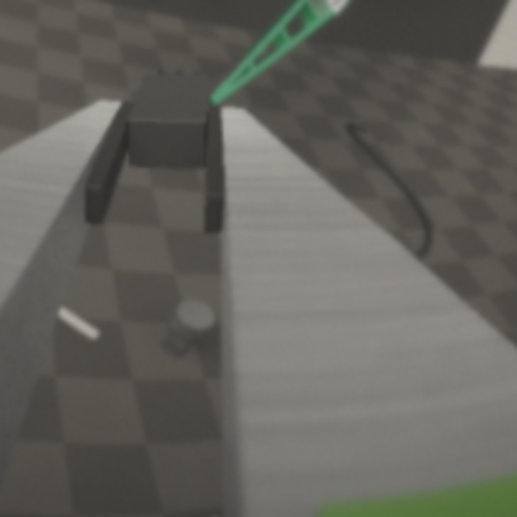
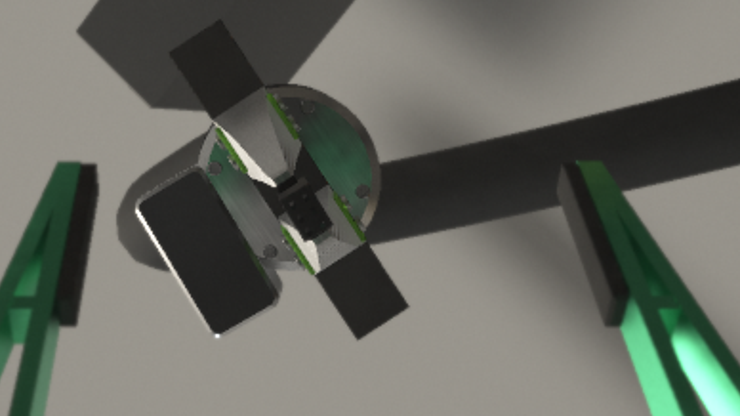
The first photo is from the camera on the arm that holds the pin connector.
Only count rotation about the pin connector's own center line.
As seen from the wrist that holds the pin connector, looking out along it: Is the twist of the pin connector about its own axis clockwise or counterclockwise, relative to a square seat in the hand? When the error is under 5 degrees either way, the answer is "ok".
ok
